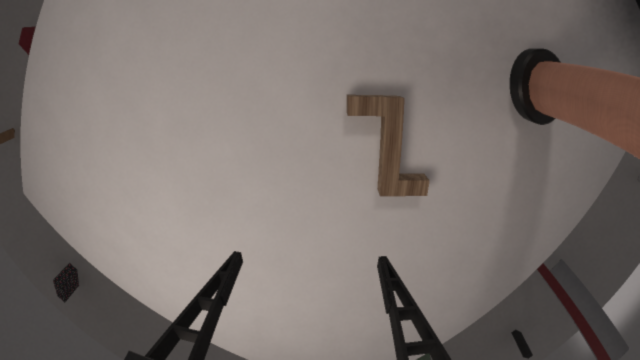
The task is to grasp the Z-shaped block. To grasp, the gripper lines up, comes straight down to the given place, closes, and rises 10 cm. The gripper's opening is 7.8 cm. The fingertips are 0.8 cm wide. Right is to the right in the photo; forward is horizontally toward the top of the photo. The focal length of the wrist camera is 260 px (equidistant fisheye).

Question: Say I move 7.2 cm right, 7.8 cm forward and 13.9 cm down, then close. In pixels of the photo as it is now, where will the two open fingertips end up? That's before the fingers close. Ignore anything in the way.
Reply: (353, 93) and (431, 98)

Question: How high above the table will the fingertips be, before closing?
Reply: 0.7 cm

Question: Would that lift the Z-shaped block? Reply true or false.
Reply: false
